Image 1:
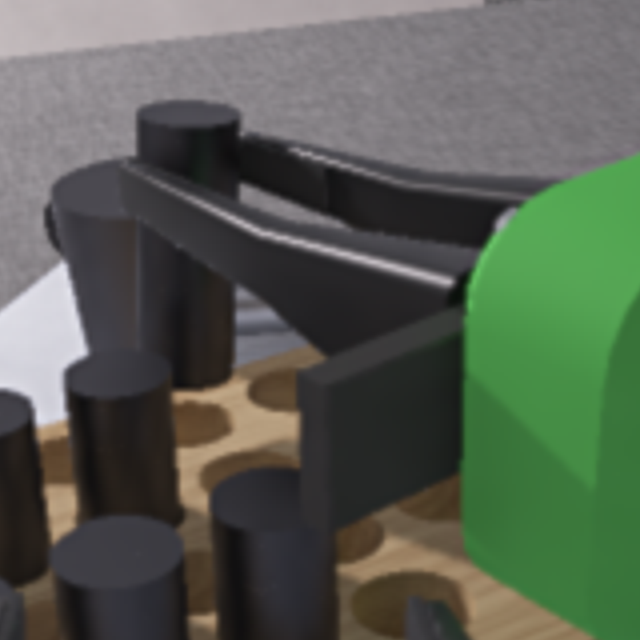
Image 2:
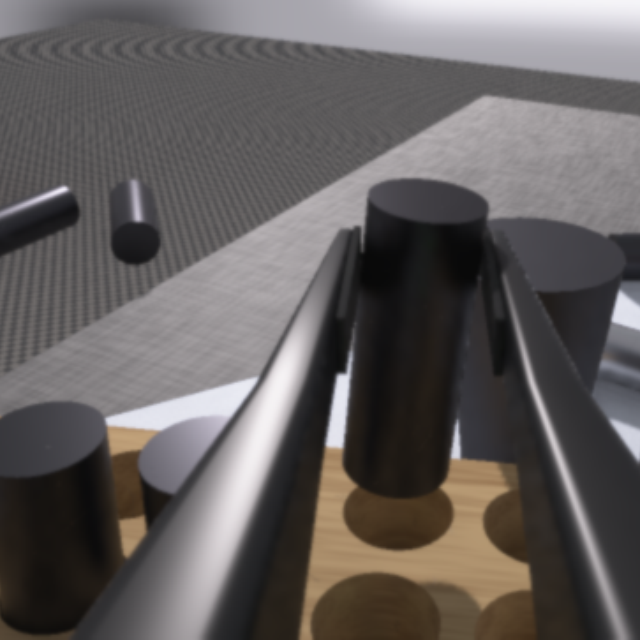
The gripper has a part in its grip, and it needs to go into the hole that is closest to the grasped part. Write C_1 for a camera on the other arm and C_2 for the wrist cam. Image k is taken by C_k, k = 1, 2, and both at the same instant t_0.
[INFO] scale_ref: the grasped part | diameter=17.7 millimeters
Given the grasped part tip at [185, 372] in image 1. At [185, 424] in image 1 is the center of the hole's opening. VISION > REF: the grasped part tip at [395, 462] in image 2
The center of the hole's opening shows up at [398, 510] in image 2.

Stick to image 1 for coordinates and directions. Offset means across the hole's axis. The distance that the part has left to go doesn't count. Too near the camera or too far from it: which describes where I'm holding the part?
Too near the camera.
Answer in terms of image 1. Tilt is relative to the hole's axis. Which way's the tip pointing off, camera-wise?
Toward the camera.
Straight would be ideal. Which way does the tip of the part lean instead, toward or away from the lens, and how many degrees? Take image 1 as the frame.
Toward the lens, 3°
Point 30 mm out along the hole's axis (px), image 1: [175, 272]
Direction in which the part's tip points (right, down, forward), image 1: [-0.01, 0.86, 0.51]
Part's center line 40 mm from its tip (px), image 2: [423, 239]
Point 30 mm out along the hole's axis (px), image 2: [401, 357]
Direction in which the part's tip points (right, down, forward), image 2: [-0.11, 0.92, 0.37]
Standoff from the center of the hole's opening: 11.5 mm
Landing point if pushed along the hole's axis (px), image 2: [394, 518]
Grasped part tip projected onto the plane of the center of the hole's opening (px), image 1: [189, 428]
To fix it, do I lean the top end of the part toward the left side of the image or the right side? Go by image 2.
Left side
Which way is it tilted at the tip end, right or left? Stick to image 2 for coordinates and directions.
left
